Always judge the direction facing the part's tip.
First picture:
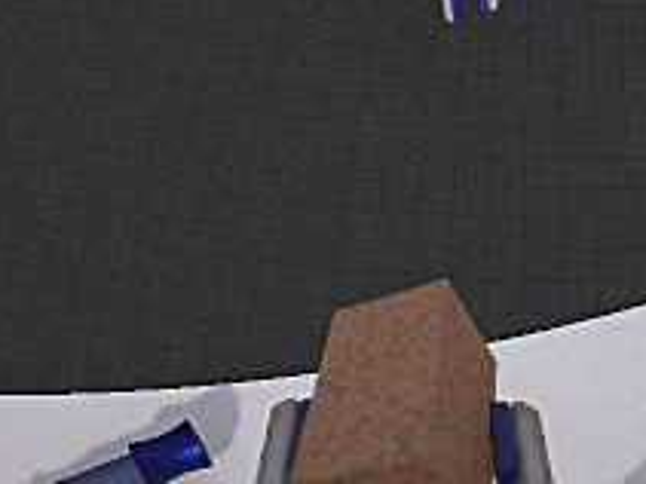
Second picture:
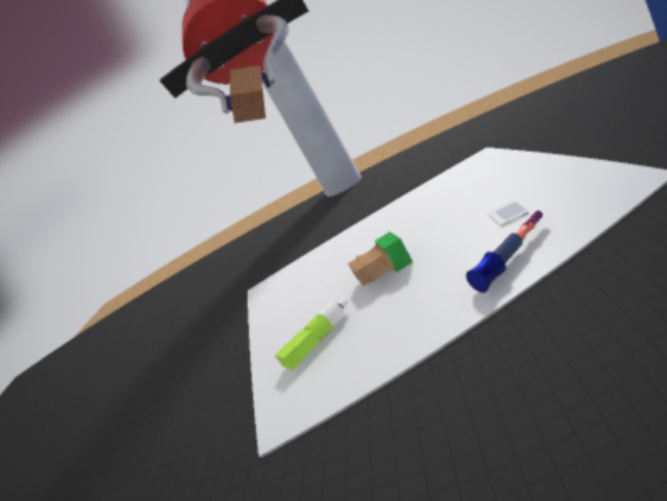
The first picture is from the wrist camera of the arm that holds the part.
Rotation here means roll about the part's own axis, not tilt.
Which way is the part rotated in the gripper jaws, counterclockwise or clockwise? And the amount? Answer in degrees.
26 degrees clockwise
